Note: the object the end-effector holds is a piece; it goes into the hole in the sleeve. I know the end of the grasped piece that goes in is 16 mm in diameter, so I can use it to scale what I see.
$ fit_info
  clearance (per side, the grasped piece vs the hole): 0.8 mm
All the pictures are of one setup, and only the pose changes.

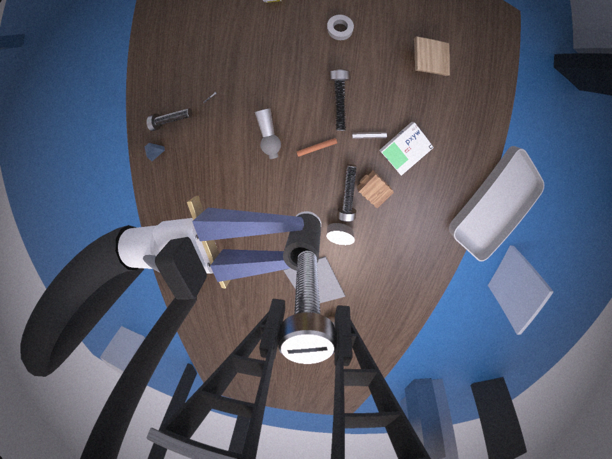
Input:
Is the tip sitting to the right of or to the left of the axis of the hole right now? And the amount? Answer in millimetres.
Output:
right, 5 mm
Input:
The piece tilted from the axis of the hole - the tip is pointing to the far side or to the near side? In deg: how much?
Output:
far side, 3.3 degrees
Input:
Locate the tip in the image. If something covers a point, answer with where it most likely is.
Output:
[307, 258]
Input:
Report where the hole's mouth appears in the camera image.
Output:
[300, 257]

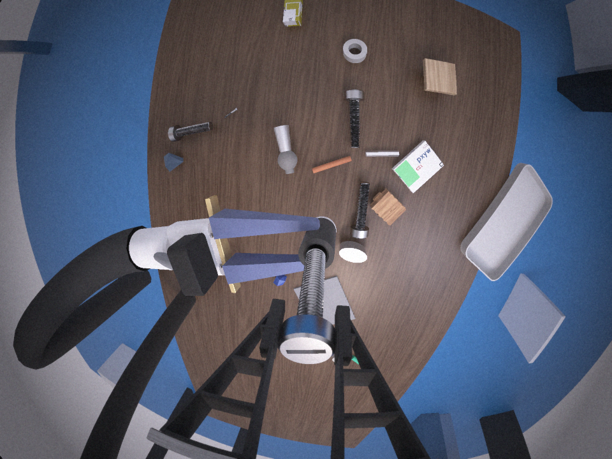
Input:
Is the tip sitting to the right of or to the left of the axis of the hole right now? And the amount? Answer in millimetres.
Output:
0 mm
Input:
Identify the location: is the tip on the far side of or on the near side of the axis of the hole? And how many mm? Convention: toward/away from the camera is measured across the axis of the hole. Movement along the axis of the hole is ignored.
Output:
0 mm
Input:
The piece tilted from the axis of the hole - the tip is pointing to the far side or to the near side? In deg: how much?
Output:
near side, 7.8 degrees
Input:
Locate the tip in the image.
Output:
[315, 256]
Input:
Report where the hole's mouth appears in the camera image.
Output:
[316, 255]

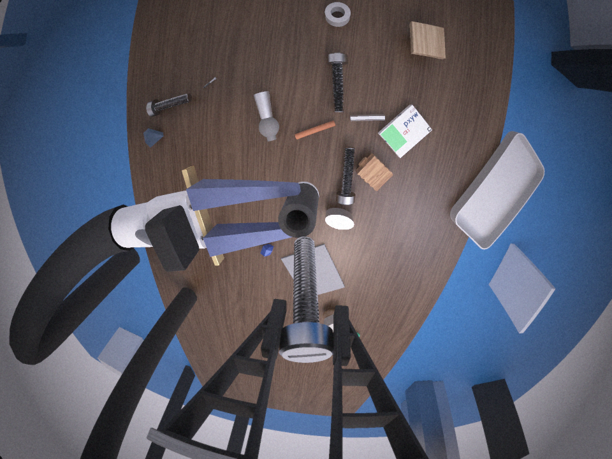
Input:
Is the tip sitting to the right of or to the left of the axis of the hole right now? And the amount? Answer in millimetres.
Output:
right, 9 mm
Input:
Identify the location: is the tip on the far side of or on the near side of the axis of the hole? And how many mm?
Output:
far side, 13 mm
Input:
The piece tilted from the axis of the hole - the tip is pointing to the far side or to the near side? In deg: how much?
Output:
near side, 11.9 degrees
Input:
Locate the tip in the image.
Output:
[304, 243]
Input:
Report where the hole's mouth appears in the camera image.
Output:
[296, 221]

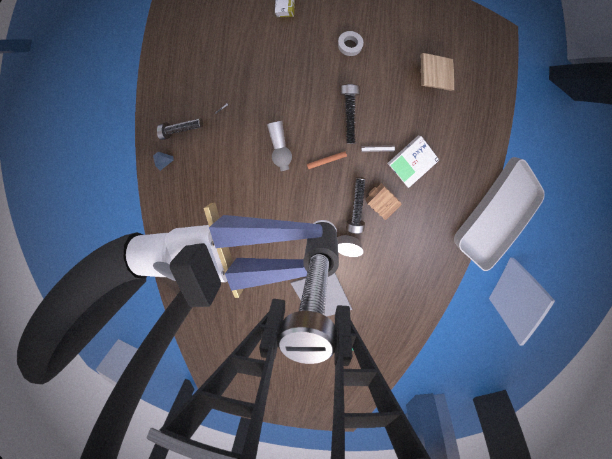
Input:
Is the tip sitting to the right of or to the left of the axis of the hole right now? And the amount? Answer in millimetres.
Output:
left, 1 mm
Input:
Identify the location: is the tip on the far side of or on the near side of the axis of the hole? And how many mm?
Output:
near side, 2 mm
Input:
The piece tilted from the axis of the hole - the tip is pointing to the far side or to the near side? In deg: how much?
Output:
far side, 1.1 degrees
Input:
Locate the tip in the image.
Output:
[319, 262]
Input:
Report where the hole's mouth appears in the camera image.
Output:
[321, 263]

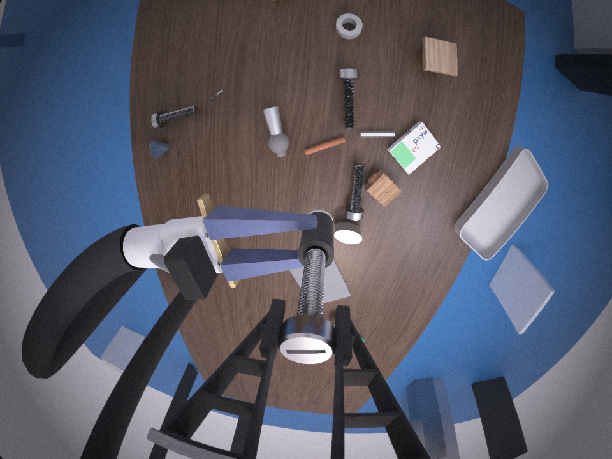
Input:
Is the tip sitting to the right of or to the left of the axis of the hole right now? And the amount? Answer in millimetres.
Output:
0 mm
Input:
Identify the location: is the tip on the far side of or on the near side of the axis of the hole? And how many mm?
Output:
0 mm
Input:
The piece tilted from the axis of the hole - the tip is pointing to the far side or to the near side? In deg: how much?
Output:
0.0 degrees
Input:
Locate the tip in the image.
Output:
[315, 256]
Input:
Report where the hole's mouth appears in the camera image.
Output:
[315, 256]

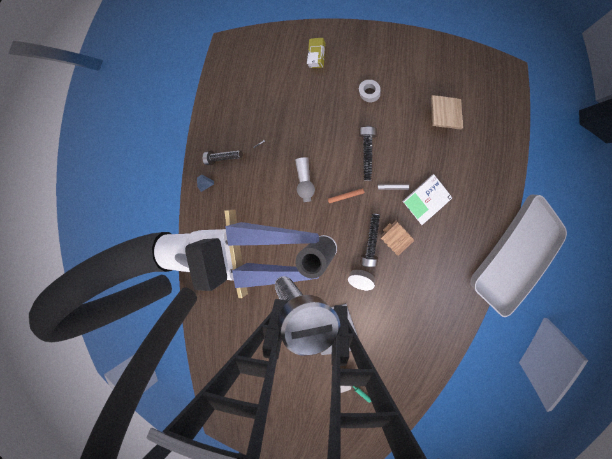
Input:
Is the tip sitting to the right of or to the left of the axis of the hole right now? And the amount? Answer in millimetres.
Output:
left, 16 mm
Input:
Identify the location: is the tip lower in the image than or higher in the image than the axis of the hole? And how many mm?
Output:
lower, 12 mm
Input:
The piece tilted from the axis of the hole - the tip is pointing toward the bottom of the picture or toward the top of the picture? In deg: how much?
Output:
down, 7.2 degrees
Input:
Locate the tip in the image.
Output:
[283, 285]
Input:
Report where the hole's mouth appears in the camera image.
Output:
[310, 263]

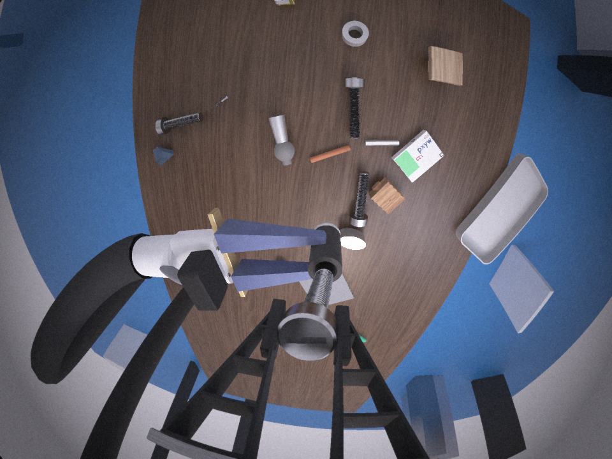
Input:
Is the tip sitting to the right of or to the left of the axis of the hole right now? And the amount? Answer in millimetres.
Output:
left, 1 mm
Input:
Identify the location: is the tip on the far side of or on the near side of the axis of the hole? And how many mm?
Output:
far side, 2 mm
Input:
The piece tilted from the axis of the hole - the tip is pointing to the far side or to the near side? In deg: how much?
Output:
far side, 19.5 degrees
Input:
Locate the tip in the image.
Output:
[324, 277]
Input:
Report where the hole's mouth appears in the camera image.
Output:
[325, 270]

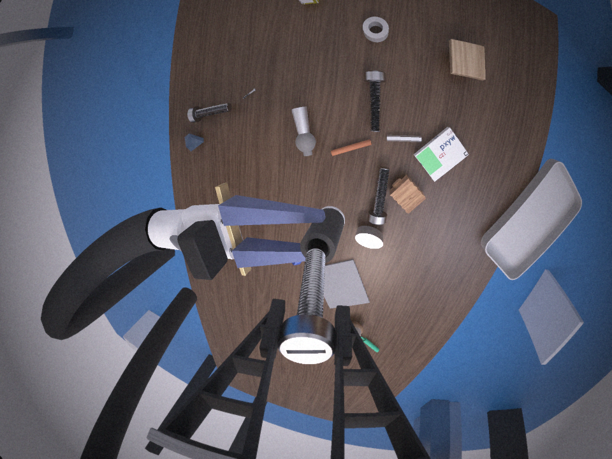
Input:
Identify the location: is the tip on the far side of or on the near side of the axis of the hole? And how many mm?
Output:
far side, 4 mm
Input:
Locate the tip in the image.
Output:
[315, 256]
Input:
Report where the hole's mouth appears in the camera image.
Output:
[317, 248]
